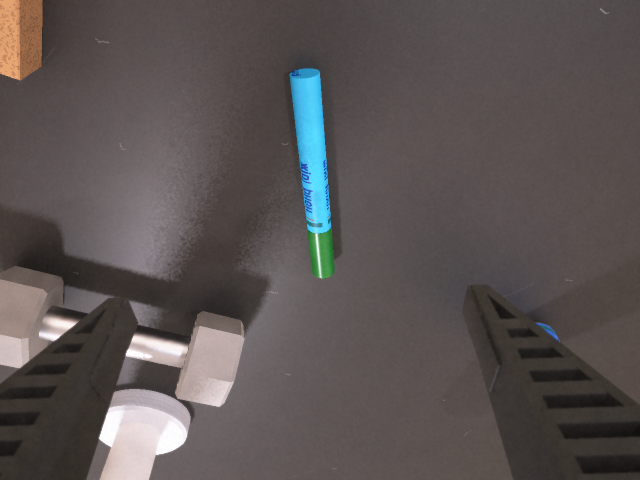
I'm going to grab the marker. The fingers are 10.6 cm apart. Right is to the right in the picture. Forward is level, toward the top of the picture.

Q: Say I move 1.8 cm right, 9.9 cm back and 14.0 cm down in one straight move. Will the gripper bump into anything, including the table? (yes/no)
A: no

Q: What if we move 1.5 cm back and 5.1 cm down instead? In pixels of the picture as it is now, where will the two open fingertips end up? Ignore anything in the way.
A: (179, 247) and (425, 238)

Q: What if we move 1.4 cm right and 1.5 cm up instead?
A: (163, 347) and (524, 334)
